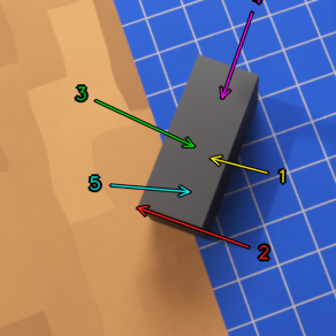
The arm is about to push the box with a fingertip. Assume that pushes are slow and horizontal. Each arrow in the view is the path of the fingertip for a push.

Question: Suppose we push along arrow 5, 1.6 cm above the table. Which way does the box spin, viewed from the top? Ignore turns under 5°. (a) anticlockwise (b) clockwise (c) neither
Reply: a
